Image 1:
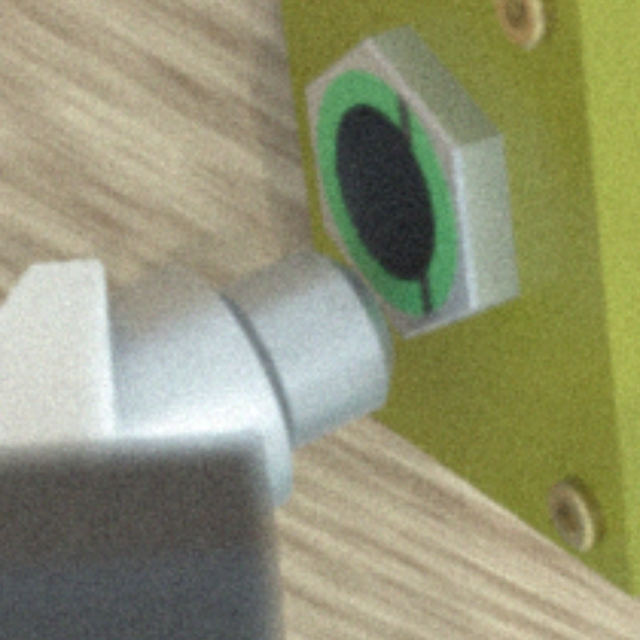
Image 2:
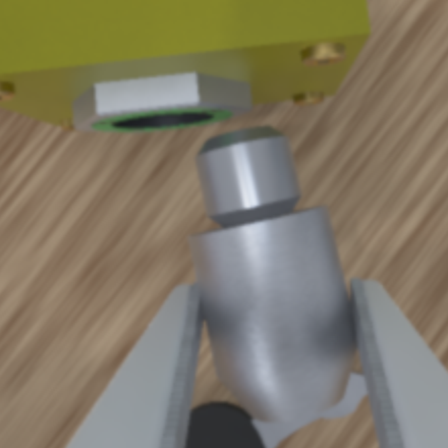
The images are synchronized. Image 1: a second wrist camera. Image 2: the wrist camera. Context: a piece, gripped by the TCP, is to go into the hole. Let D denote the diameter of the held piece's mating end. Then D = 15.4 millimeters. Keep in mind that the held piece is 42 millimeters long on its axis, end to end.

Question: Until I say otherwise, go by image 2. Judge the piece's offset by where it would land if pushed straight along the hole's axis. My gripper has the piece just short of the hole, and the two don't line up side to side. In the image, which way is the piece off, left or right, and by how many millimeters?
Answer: Right, 11.6 mm
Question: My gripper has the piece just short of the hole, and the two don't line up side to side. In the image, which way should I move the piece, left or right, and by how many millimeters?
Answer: Left, 11.6 mm
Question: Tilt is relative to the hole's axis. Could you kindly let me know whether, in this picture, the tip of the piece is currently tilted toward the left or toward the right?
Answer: The tip is tilted toward the left.
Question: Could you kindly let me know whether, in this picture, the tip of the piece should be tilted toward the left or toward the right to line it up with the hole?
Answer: The tip should be tilted toward the right.
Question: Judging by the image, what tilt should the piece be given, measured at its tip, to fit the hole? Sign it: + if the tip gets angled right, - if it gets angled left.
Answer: 6°
